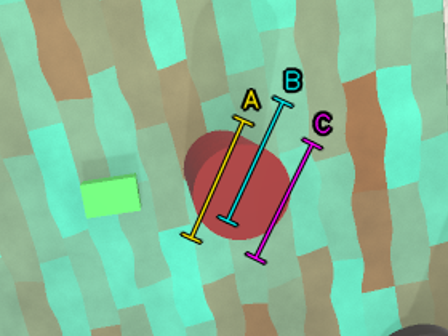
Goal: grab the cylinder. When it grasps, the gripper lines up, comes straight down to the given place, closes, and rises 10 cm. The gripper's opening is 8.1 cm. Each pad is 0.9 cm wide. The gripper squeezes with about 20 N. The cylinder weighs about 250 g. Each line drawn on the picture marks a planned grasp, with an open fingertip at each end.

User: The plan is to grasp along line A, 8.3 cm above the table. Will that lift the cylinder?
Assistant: Yes
